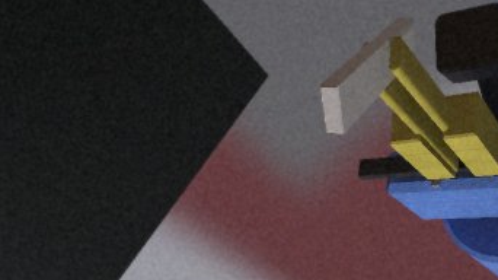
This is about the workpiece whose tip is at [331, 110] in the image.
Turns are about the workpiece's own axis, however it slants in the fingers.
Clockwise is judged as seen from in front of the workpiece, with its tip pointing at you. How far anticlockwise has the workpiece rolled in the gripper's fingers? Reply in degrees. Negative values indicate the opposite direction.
-11.6
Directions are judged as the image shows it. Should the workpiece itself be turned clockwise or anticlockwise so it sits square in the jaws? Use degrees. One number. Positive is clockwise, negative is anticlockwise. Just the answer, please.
-11.6
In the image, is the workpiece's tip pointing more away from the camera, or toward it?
toward
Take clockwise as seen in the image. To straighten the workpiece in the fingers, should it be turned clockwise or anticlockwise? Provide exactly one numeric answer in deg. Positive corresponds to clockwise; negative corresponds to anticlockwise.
-11.6
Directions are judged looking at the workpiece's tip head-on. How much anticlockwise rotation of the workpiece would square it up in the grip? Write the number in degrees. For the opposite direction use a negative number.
11.6
